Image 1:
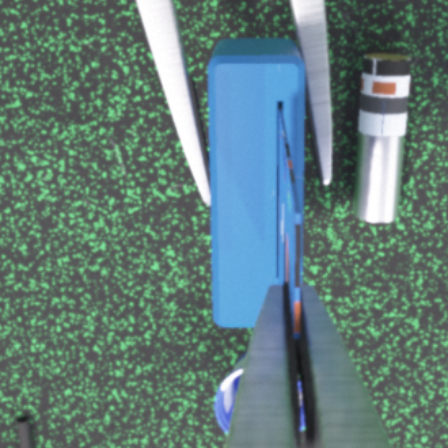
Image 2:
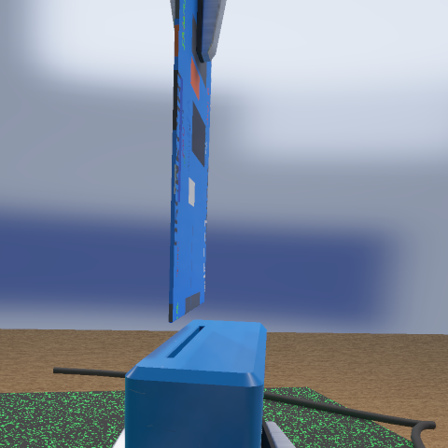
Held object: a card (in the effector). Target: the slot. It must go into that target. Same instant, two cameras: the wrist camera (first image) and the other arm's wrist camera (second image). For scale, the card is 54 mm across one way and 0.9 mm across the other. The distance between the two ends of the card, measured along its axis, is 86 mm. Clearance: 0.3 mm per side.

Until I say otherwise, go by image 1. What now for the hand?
It's lined up and straight, so guide it straight in.
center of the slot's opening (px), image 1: [279, 192]
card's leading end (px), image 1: [280, 200]
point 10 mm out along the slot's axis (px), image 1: [281, 203]
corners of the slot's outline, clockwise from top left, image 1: [277, 103], [283, 103], [282, 274], [276, 274]
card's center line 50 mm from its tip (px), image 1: [287, 273]
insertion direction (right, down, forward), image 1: [-0.01, -0.26, 0.97]
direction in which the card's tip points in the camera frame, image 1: [0.00, -0.26, 0.97]
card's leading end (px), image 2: [189, 310]
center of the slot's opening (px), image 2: [188, 338]
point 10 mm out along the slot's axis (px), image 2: [189, 301]
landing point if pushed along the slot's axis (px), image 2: [189, 338]
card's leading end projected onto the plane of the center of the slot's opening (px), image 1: [279, 191]
